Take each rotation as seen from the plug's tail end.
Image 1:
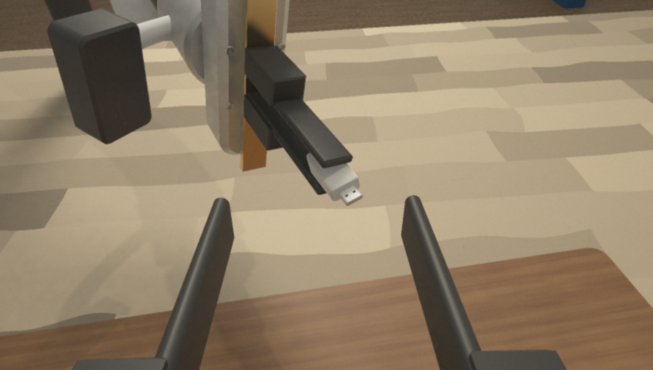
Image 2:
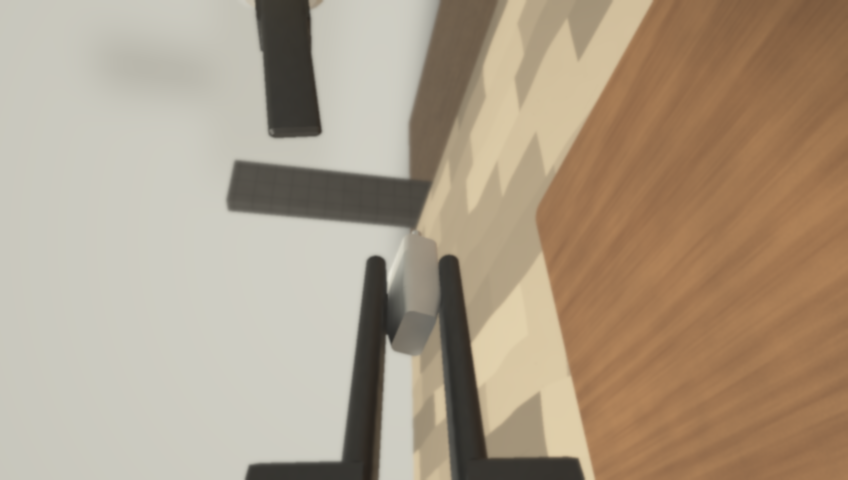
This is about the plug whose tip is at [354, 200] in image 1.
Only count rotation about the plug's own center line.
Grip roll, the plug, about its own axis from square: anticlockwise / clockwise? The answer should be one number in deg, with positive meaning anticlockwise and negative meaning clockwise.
-20
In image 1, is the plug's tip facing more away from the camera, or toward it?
toward
